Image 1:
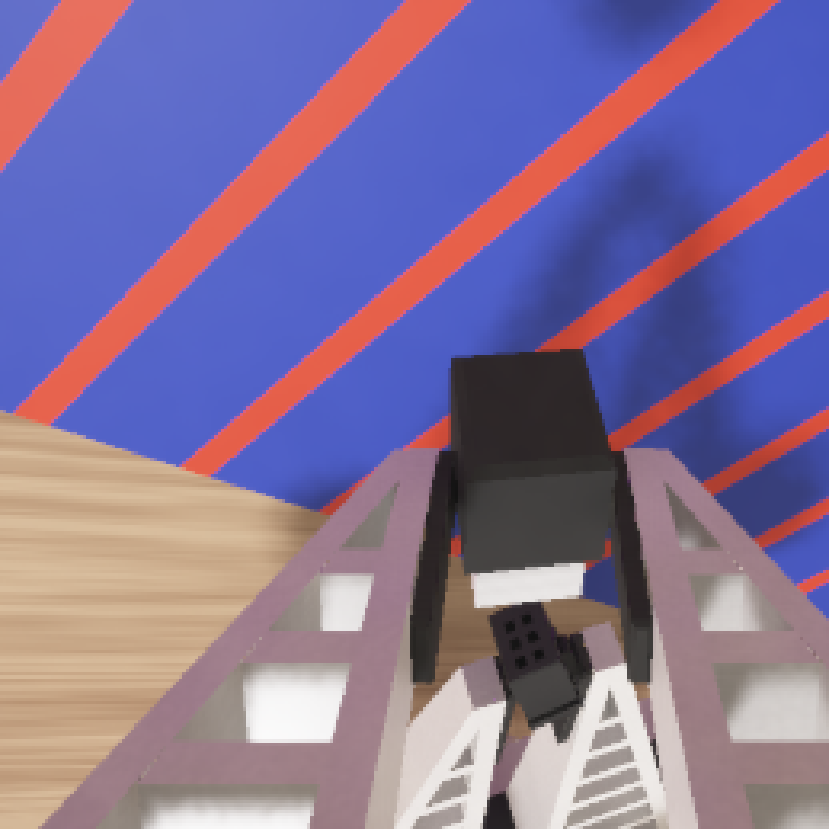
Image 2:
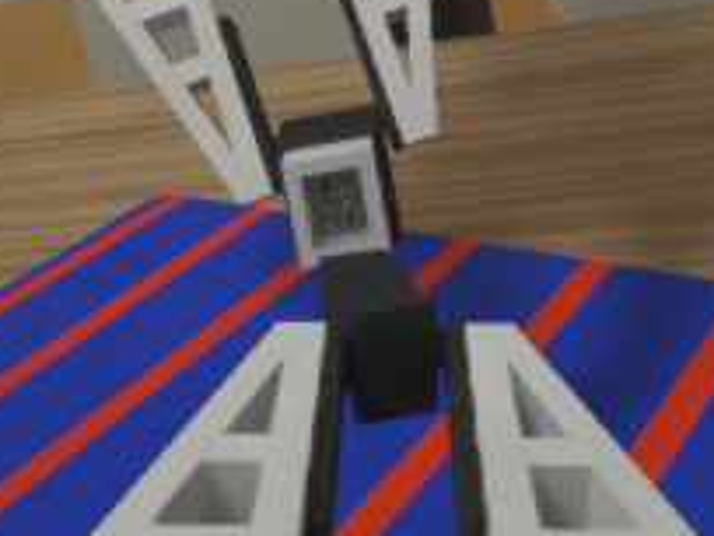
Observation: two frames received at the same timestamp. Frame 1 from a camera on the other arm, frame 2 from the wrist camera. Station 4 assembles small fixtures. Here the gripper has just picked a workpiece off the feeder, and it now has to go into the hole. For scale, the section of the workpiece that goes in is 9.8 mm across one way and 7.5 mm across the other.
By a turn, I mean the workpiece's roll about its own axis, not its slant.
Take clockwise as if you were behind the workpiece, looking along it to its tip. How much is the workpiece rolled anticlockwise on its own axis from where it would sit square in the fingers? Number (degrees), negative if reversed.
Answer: 1
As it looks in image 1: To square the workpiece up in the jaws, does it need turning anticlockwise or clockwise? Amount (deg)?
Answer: anticlockwise, 1°
